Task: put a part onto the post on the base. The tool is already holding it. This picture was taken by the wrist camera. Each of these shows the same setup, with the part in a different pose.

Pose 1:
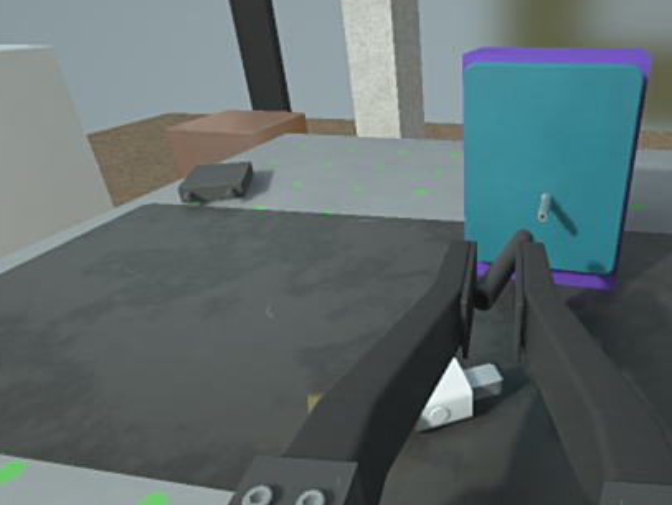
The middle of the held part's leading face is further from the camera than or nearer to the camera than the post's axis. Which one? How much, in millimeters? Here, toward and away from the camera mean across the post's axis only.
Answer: 1 mm nearer

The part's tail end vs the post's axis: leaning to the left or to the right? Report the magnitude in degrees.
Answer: 9 deg left

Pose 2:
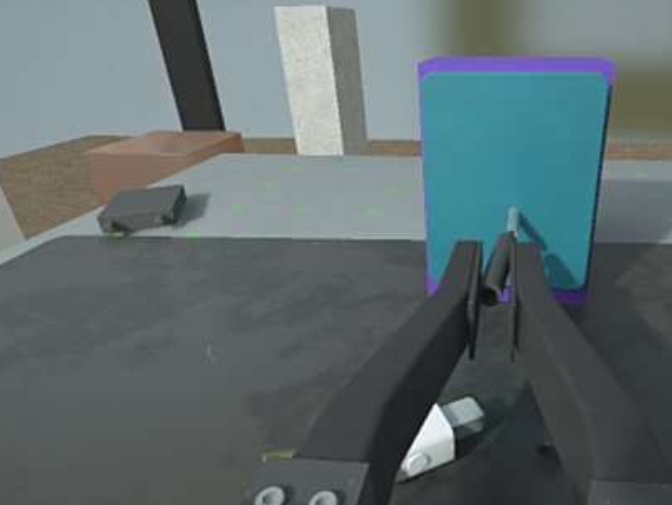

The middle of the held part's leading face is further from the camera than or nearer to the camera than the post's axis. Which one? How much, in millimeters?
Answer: 0 mm

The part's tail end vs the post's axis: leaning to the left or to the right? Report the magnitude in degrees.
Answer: 4 deg left

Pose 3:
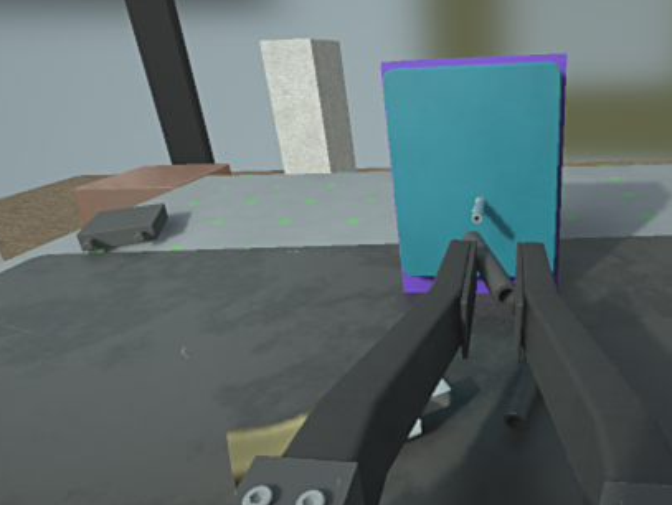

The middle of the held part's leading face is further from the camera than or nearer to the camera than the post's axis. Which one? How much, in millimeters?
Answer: 3 mm further

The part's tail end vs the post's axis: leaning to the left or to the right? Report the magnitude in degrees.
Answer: 18 deg right

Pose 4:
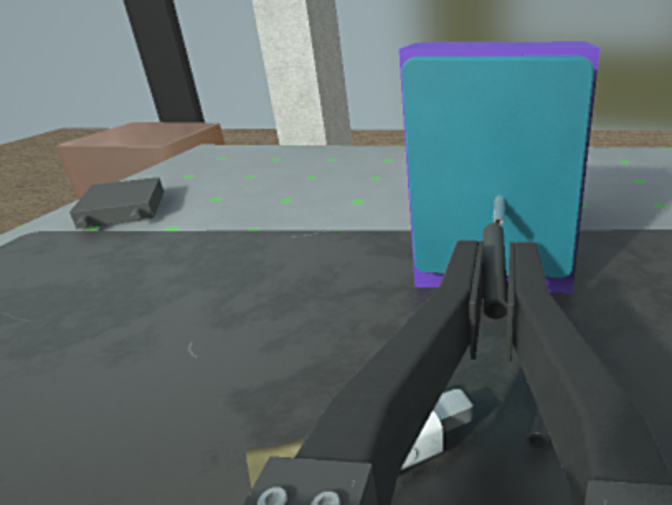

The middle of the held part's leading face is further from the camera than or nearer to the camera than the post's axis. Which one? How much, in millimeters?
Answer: 1 mm further

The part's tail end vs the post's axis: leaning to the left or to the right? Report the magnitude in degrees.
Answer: 4 deg right

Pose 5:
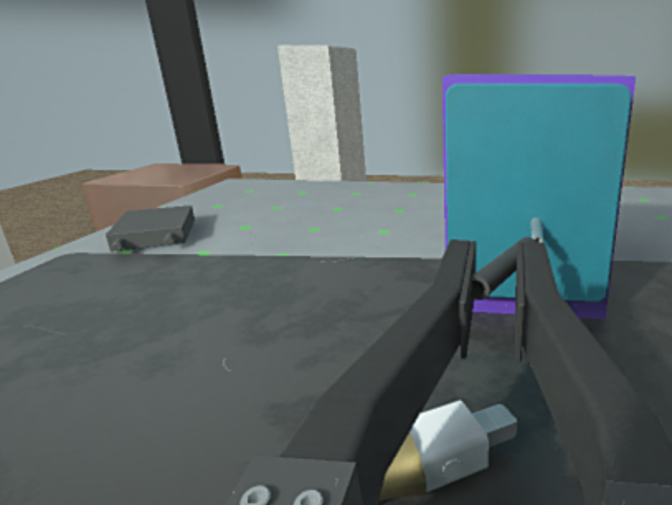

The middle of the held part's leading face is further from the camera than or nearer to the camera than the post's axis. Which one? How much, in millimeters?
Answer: 1 mm nearer

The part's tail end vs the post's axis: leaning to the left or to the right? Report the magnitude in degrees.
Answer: 20 deg left

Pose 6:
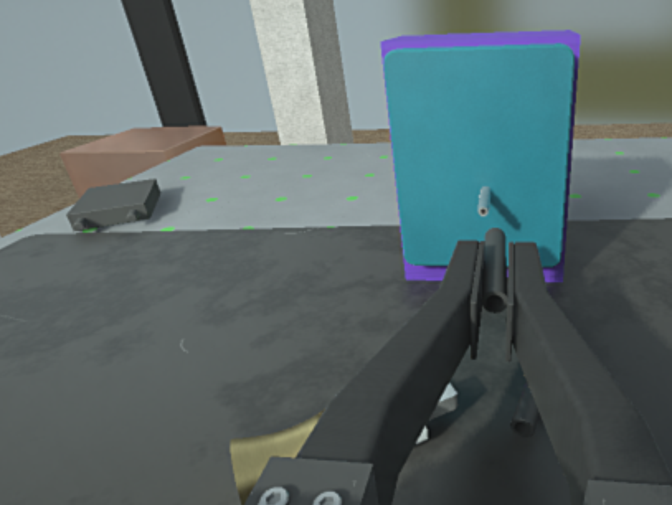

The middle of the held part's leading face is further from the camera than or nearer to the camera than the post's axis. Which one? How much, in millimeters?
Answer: 6 mm further

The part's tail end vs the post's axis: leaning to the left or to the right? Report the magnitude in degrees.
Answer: 2 deg right
